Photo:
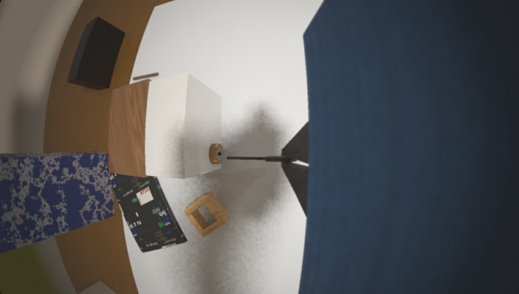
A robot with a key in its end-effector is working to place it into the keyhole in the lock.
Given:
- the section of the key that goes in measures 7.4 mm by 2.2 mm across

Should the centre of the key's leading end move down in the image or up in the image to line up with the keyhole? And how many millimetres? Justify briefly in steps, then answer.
Tip at [227, 157], keyhole at [219, 153]
Gap along the axis ≈ 6.7 mm
Pushed straight in, it lands at [219, 157]
Its miss has a component of 4.0 px down in the image
Scale that way ≈ 1.16 px/mm
Offset = 4.0 / 1.16 = 3.4 mm
Answer: up, 3.4 mm
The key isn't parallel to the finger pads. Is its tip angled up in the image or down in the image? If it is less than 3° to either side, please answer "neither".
neither
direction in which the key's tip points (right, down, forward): [-0.99, 0.00, 0.17]
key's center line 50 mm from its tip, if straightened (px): [286, 158]
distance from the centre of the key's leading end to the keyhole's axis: 3.6 mm
